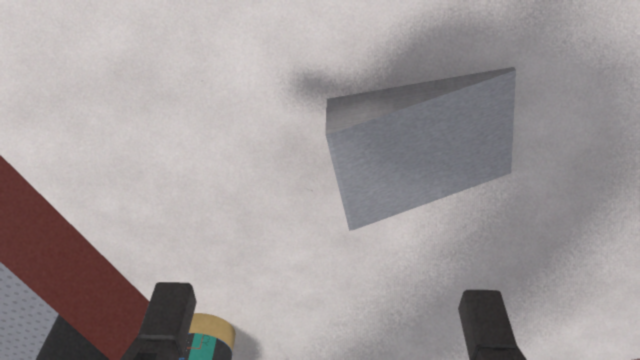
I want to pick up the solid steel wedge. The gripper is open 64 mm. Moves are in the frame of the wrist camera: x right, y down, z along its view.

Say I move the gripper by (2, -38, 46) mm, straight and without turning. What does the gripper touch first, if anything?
Nothing

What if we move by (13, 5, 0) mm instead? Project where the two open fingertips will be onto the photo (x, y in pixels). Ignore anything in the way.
(247, 311) and (512, 318)

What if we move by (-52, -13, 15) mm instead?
(16, 233) and (251, 238)

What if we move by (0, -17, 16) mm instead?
(209, 218) and (443, 224)

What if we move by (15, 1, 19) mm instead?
(266, 281) and (494, 286)

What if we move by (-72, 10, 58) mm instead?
(37, 282) and (213, 287)

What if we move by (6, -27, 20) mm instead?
(233, 181) and (459, 185)

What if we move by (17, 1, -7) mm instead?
(259, 302) and (542, 309)
